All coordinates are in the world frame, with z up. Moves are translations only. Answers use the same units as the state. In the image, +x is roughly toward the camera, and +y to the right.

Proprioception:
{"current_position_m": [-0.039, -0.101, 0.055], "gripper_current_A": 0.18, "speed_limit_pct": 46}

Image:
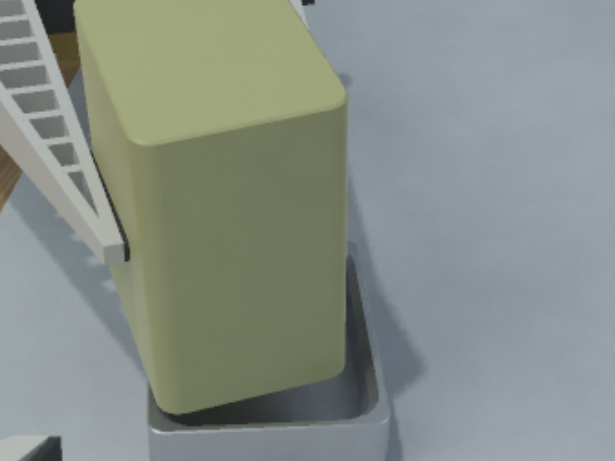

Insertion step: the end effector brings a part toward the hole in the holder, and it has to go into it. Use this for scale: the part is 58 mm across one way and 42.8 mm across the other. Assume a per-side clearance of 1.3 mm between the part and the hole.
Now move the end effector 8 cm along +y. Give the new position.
[-0.039, -0.021, 0.055]

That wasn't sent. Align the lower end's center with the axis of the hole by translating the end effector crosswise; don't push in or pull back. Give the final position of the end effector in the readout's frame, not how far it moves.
[-0.038, -0.092, 0.055]
